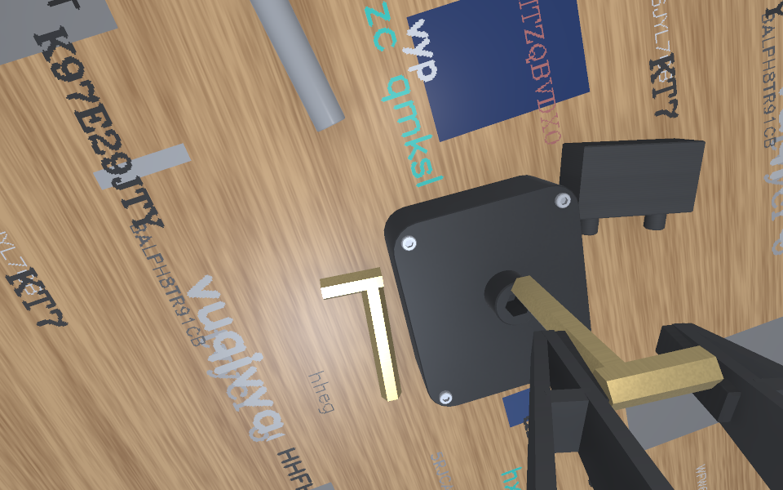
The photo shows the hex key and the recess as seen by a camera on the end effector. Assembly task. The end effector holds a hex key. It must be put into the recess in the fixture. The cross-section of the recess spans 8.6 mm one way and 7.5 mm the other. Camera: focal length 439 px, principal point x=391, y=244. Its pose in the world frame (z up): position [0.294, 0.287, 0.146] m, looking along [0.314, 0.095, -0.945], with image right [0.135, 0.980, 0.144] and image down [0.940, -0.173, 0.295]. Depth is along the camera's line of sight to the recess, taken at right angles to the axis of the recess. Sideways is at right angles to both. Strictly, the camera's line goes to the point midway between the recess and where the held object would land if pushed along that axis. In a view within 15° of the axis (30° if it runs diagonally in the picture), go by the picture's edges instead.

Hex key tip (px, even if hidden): x=523, y=286
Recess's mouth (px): x=518, y=304
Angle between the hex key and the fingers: 9°
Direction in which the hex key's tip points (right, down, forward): [-0.10, -0.29, 0.95]
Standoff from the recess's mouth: 1.3 mm
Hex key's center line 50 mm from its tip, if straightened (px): x=636, y=389
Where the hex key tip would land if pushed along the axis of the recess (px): x=521, y=285
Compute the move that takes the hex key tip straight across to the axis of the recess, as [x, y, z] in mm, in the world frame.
[6.0, -1.3, 0.0]
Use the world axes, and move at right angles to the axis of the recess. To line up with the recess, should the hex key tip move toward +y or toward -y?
-y
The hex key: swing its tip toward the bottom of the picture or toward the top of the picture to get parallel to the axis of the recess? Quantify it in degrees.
Down, 2°
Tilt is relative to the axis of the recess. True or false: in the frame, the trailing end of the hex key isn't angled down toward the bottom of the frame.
False
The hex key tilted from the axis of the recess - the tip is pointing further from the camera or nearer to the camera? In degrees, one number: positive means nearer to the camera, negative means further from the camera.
-2
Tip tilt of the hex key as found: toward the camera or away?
As found, the tip is tilted 2° away from the camera.
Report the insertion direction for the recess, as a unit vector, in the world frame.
[0.00, 0.00, -1.00]
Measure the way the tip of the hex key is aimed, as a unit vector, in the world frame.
[0.01, 0.05, -1.00]
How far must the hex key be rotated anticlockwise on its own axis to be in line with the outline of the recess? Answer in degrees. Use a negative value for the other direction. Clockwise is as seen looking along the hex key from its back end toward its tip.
3
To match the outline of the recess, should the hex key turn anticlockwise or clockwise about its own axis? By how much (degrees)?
Anticlockwise, 3°
